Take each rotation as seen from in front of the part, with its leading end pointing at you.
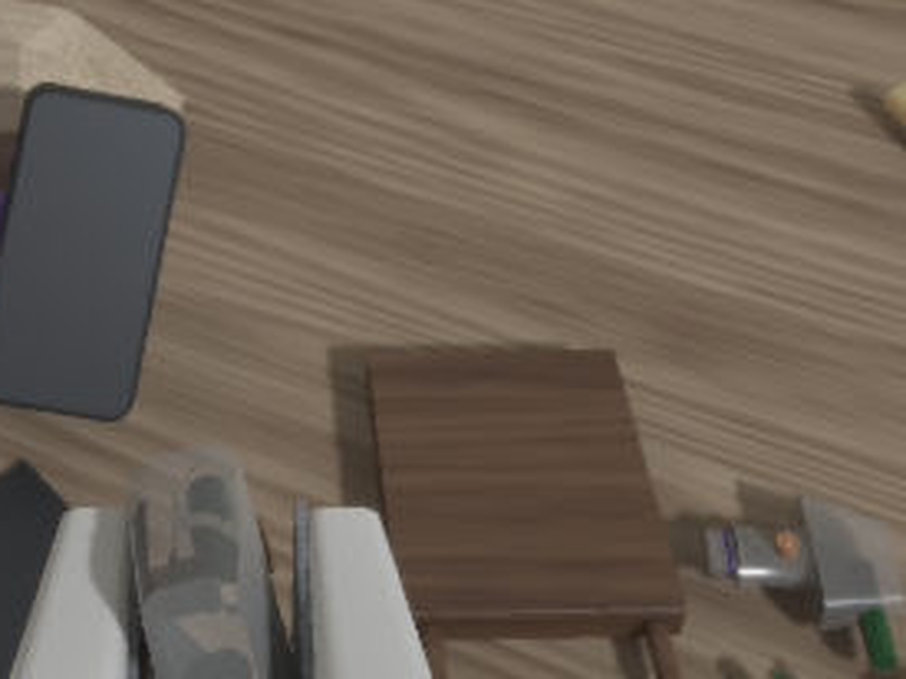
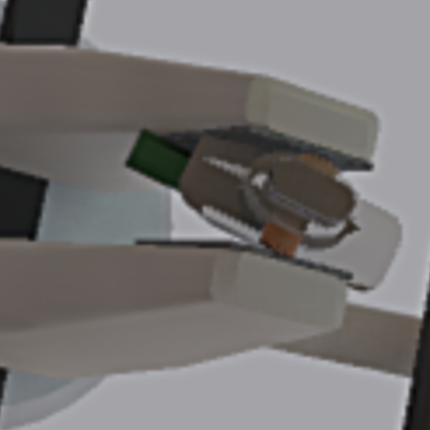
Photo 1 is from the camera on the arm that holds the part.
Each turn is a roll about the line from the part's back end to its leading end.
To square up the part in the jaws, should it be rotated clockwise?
no
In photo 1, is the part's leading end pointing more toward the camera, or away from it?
away
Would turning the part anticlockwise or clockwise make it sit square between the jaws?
anticlockwise
